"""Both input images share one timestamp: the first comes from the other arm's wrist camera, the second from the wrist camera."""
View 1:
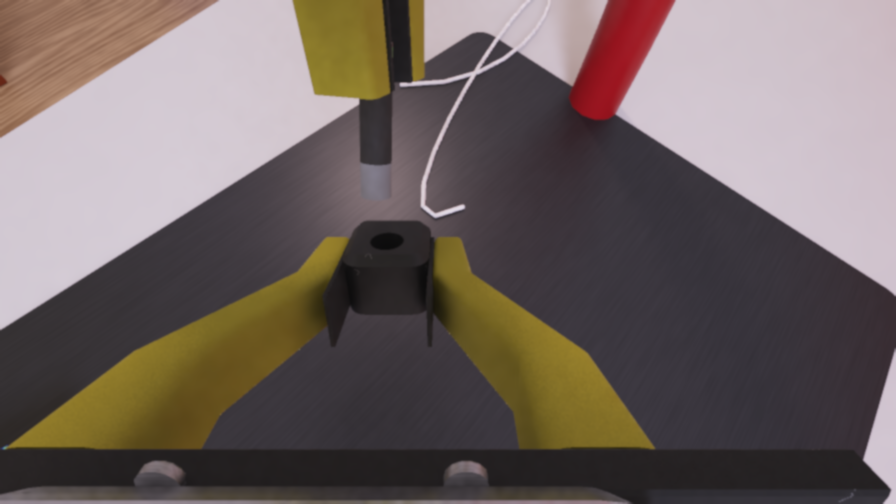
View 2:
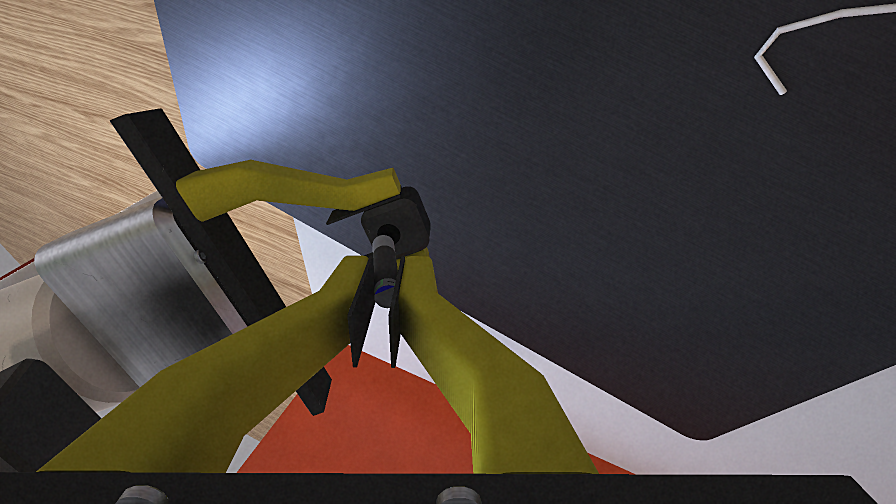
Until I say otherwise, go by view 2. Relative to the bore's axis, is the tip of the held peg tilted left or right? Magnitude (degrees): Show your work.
Tip at (383, 244)
30 mm back along its center line: (387, 292)
If it were straight, that would be at (368, 292)
The difference has a component of 18.7 px right
At about 3.83 px/mm, that's 18.7 / 3.83 = 4.9 mm
Its tail end leans asin(4.9 / 30) = 9° that way, so its tip points left
=> 9 degrees left
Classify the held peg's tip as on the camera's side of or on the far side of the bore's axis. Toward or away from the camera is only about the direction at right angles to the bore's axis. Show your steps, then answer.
View 2: tip at (383, 244), bore at (388, 234)
View 1: tip at (376, 195), bore at (387, 241)
Let g be the gap along the axis, d the offset away from view 2's camera, and s the offset to the right in view 2
s ≈ -0.8 mm
In view 2 it looks 3.7 mm out along the axis: 0.42 g + 0.91 d + 0.01 s = 3.7
In view 1 it looks 10.6 mm out along the axis: 0.86 g - 0.39 d + 0.34 s = 10.6
Solving: g = 12.0 mm, d = -1.5 mm
=> camera's side
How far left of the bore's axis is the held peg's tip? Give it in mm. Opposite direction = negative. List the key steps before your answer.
Tip at (383, 244), bore at (388, 234)
Gap along the axis ≈ 12.1 mm
Pushed straight in, it lands at (387, 230)
Its miss has a component of 2.2 px left
Scale that way ≈ 2.84 px/mm
Offset = 2.2 / 2.84 = 0.8 mm
=> 0.8
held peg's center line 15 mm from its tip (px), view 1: (375, 129)
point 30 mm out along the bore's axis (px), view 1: (375, 117)
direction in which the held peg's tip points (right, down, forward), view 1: [-0.07, 0.91, 0.40]
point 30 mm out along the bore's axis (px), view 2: (376, 275)
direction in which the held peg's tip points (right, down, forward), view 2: [-0.18, -0.44, 0.88]
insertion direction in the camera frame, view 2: [-0.01, -0.43, 0.90]
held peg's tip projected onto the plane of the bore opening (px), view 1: (380, 240)
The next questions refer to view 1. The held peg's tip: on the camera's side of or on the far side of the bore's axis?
far side
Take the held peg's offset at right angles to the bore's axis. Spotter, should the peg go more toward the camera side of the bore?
Yes
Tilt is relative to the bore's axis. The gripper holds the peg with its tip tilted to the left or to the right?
The tip is tilted to the left.
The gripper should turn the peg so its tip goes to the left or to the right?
So the tip goes to the right.
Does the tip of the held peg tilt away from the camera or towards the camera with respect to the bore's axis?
towards
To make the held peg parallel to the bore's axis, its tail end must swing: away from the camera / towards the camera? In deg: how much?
8 degrees towards
